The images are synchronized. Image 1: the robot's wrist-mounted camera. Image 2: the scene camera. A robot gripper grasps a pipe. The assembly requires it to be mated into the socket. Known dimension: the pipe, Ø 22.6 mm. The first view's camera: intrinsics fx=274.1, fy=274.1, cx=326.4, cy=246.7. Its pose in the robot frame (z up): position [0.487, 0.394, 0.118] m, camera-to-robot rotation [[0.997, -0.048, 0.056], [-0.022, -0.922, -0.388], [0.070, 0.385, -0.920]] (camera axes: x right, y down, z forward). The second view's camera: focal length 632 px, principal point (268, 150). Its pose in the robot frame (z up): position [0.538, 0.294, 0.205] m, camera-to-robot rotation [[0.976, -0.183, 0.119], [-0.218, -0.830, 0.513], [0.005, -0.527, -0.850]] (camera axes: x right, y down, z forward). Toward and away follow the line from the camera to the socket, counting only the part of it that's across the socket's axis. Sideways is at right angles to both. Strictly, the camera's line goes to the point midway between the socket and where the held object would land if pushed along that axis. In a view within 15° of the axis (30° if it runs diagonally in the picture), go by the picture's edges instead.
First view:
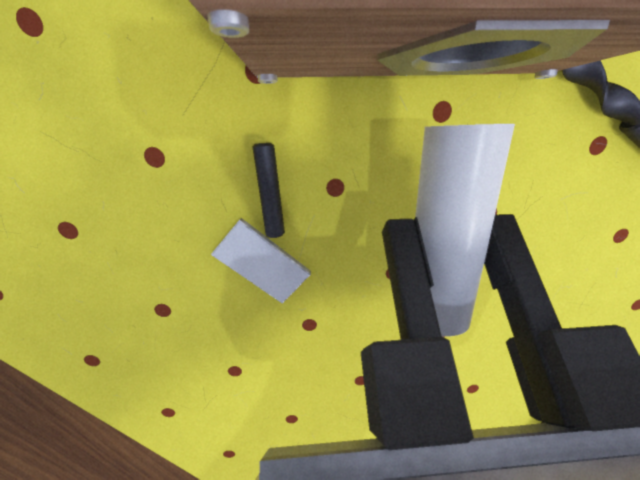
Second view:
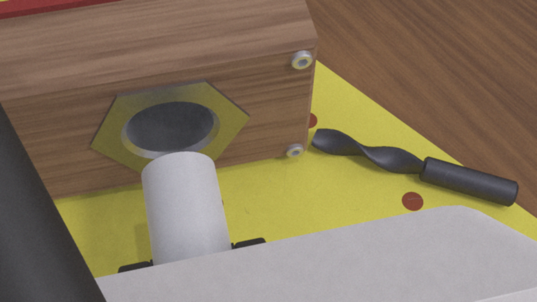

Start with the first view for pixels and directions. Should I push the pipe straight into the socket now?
Yes. It's lined up and straight, so slide it straight in.
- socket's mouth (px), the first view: (474, 58)
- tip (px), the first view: (467, 125)
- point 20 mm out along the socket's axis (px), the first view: (461, 140)
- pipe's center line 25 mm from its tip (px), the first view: (453, 211)
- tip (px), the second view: (178, 172)
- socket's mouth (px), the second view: (171, 132)
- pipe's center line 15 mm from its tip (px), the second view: (185, 215)
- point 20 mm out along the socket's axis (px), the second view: (180, 185)
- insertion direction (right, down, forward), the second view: [-0.22, -0.83, 0.51]
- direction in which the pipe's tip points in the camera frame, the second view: [-0.22, -0.83, 0.51]
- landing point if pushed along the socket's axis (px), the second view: (170, 129)
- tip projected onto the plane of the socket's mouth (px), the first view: (477, 57)
